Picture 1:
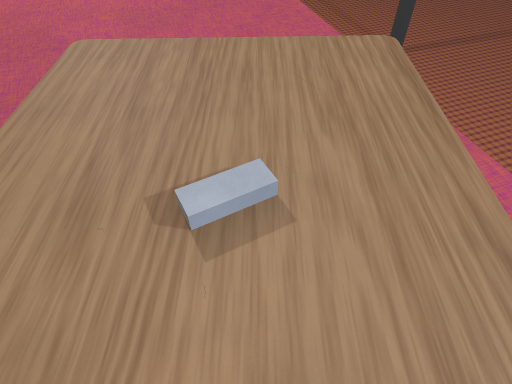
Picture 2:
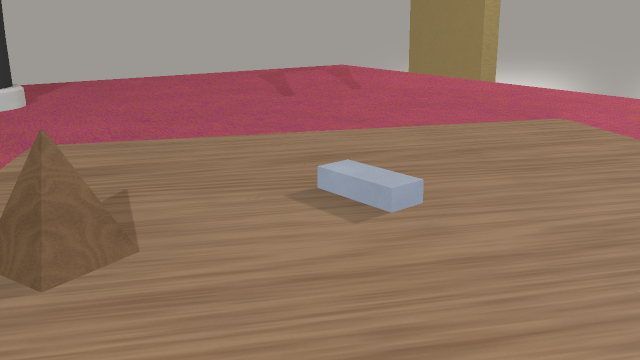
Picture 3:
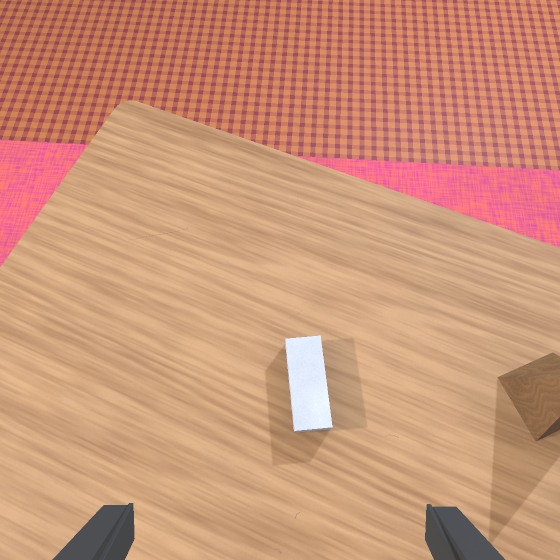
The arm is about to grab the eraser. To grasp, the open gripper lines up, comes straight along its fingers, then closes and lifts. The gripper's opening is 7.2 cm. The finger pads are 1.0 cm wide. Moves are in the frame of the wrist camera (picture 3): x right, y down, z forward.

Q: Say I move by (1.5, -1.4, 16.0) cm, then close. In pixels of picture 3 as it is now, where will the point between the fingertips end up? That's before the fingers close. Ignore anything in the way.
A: (305, 357)

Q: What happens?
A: It's held firmly, and lifts cleanly.
